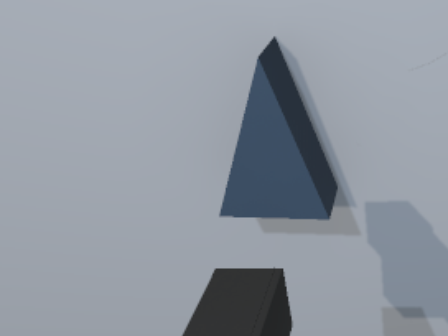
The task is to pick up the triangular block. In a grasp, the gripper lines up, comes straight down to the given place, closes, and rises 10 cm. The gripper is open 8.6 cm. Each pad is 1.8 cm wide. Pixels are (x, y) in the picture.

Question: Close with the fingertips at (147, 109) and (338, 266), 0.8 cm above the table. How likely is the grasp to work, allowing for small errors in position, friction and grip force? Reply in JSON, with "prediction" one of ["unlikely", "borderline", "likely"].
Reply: {"prediction": "borderline"}
